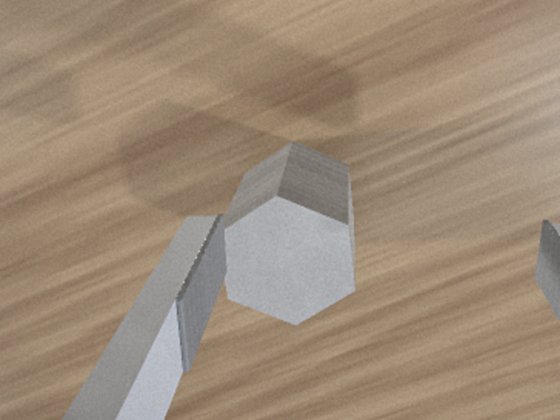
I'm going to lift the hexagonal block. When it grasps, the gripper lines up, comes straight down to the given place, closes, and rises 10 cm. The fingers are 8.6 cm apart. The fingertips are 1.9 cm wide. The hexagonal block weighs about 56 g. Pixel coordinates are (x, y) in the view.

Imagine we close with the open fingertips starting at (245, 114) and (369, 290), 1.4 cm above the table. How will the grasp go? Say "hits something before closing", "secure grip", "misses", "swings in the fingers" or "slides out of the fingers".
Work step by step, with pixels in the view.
Way in: clear.
The fingers overlap it by 2.8 cm from their tips.
Width at the pads: 4.2 cm
Once gripped, the pads press on it head-on.
Weight: about 56 g
Center of mass: (294, 225), 0.7 cm horizontally from the middle of where it's gripped
The pads can hold that.
Answer: secure grip
